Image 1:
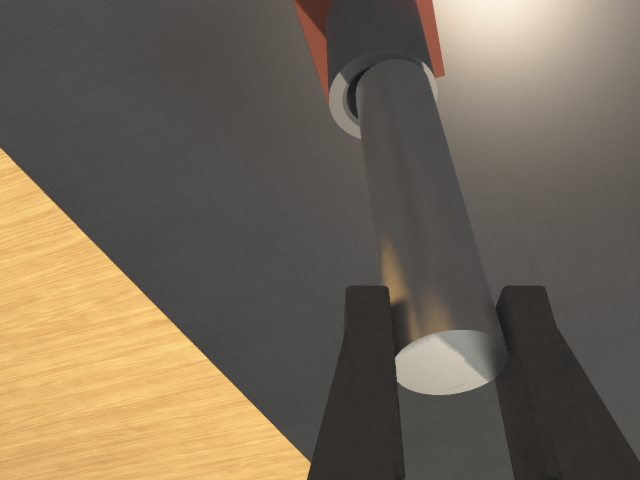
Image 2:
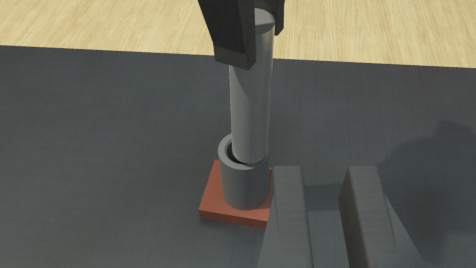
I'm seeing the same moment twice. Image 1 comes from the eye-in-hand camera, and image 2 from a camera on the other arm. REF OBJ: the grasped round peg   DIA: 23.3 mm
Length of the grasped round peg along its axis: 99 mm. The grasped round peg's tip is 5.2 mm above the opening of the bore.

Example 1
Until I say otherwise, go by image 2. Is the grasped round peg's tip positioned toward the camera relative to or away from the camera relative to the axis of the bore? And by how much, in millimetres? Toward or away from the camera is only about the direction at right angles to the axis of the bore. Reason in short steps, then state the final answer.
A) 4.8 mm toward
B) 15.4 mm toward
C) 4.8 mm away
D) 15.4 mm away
Image 2: tip at (249, 149), bore at (243, 149)
Image 1: tip at (392, 93), bore at (382, 98)
Let g be the gap along the axis, d the offset away from image 2's camera, and s the offset to the right in image 2
s ≈ 4.0 mm
In image 2 it looks -0.2 mm out along the axis: 0.66 g + 0.75 d - 0.01 s = -0.2
In image 1 it looks 3.3 mm across the axis (right is positive): -0.95 d - 0.32 s = 3.3
Solving: g = 5.2 mm, d = -4.8 mm
=> A
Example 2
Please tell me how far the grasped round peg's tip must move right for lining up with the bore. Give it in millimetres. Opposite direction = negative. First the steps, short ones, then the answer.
Tip at (249, 149), bore at (243, 149)
Gap along the axis ≈ 5.2 mm
Pushed straight in, it lands at (249, 154)
Its miss has a component of 5.9 px right
Scale that way ≈ 1.49 px/mm
Offset = 5.9 / 1.49 = 4.0 mm
=> -4.0
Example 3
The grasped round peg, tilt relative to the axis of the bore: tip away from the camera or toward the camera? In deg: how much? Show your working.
If it were straight, the grasped round peg would be seen about 41° from end-on
It's seen about 39° from end-on
Its tail end leans 41 - 39 = 2° toward the camera, so its tip points away from the camera
=> away, 2°
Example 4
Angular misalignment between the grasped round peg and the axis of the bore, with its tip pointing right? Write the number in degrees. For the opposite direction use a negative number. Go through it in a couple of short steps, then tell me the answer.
Tip at (249, 149)
50 mm back along its center line: (250, 94)
If it were straight, that would be at (248, 92)
The difference has a component of 2.0 px right
At about 1.74 px/mm, that's 2.0 / 1.74 = 1.1 mm
Its tail end leans asin(1.1 / 50) = 1° that way, so its tip points left
=> -1
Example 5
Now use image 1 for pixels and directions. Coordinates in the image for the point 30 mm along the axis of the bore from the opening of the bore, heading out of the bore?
(391, 159)
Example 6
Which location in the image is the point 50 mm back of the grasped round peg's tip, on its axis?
(415, 200)
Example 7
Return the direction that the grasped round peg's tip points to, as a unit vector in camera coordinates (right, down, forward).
[-0.03, -0.71, 0.70]
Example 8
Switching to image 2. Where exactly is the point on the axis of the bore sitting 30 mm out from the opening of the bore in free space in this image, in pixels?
(242, 117)
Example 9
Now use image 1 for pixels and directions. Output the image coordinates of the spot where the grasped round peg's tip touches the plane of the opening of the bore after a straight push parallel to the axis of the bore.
(391, 83)
